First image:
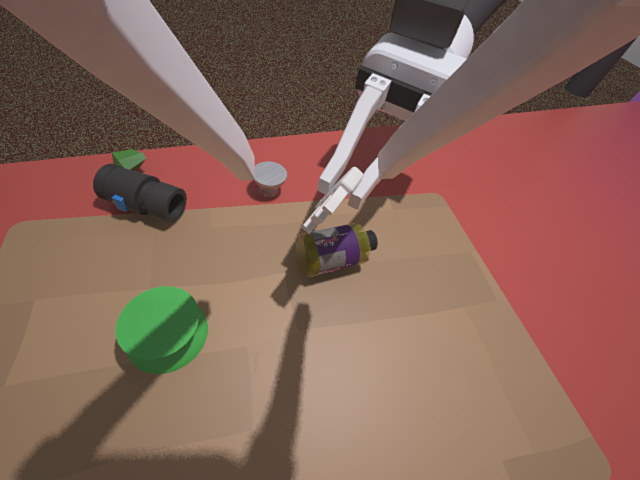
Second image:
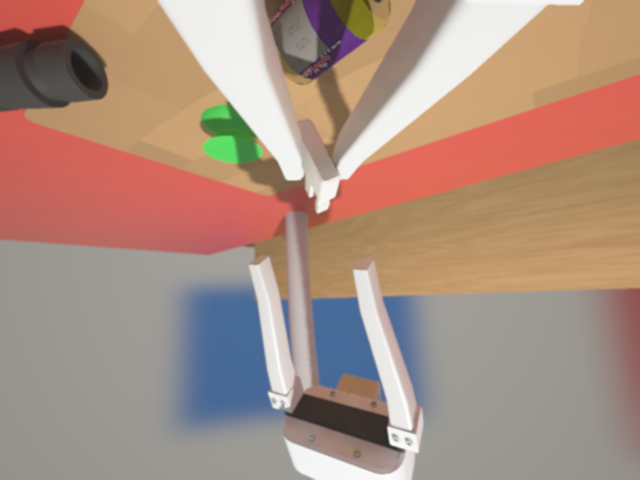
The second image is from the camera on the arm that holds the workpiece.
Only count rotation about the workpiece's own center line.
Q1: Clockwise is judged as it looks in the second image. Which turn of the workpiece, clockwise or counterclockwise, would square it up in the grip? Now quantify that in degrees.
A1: 23° clockwise
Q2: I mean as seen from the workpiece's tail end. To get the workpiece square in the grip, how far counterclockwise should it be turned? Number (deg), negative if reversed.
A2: -23
